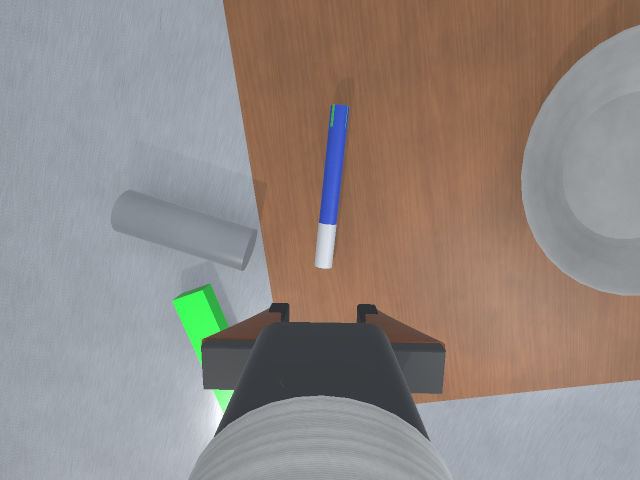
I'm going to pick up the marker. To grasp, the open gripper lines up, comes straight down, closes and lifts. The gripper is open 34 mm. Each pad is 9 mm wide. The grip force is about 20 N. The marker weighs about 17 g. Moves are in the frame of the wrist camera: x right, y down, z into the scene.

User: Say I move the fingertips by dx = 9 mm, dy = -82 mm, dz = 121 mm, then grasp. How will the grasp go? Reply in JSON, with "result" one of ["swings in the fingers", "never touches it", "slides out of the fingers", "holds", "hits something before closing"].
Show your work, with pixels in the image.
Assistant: Open fingertips: [312, 190] and [350, 190]
Their height above the table: 7 mm
Way in: clear.
The fingers overlap it by 9 mm from their tips.
Width at the pads: 16 mm
Once gripped, the pads press on it about 5° from head-on.
Weight: about 17 g
Center of mass: [331, 190], 0 mm horizontally from the middle of where it's gripped
The pads can hold that.
Answer: {"result": "holds"}

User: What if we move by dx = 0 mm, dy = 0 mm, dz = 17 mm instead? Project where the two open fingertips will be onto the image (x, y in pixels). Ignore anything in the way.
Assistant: [292, 306] and [353, 307]

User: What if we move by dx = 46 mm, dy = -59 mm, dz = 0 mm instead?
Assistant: [381, 197] and [448, 197]

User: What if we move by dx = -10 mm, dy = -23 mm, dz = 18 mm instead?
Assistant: [274, 265] and [335, 266]

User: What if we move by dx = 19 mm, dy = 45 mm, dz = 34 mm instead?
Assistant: [326, 372] and [381, 373]

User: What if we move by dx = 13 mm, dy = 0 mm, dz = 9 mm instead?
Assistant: [315, 309] and [378, 310]

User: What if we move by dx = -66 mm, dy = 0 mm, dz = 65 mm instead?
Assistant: [205, 292] and [252, 292]

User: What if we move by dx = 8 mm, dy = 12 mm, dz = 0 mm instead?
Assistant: [305, 336] and [372, 337]

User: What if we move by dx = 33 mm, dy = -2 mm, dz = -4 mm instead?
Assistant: [355, 310] and [424, 311]
